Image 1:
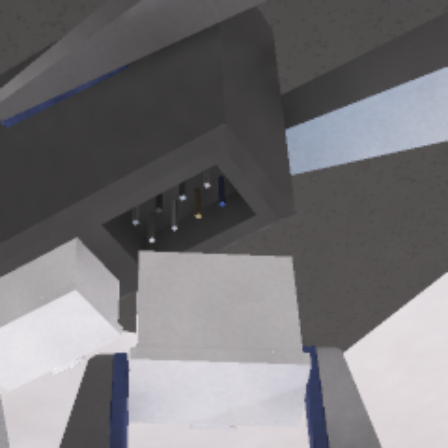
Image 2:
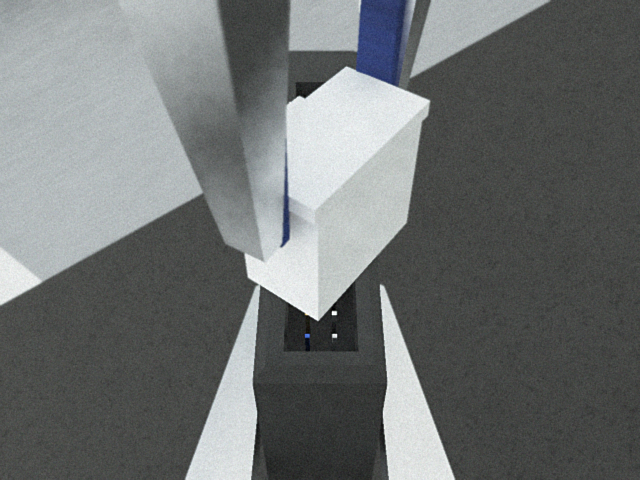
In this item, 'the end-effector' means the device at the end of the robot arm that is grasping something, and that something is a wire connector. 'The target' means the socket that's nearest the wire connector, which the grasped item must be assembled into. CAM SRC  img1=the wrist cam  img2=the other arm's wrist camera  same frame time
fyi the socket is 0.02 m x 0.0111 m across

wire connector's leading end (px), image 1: (212, 283)
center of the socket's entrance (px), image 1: (178, 219)
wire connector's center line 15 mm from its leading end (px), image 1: (216, 365)
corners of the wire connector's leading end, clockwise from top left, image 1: (139, 249), (291, 255), (282, 315), (136, 309)
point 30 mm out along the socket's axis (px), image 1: (180, 370)
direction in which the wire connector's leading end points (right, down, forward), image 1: [-0.03, -0.68, 0.73]
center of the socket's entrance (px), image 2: (320, 296)
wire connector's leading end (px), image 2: (330, 250)
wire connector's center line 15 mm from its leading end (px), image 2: (332, 163)
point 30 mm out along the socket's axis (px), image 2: (321, 150)
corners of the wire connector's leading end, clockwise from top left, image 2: (248, 278), (340, 190), (406, 224), (318, 322)
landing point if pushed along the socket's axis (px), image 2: (328, 329)
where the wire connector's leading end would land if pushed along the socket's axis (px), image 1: (209, 196)

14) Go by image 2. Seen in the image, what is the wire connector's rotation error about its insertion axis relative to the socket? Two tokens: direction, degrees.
clockwise 37

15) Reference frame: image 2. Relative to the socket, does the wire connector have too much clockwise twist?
Yes.

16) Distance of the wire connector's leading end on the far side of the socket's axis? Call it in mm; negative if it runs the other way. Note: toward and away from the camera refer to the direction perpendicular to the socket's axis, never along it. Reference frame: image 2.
-6.1

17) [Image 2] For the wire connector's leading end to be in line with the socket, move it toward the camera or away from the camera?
away

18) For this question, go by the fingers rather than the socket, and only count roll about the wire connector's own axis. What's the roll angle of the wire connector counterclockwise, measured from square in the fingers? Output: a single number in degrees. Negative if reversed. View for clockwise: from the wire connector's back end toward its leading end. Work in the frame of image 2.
-6

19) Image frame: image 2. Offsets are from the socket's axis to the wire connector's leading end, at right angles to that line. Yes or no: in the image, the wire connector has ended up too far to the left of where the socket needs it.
No

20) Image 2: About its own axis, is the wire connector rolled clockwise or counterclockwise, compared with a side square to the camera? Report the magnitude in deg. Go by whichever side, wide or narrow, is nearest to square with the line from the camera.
clockwise, 35°

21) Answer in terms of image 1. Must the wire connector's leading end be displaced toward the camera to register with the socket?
no
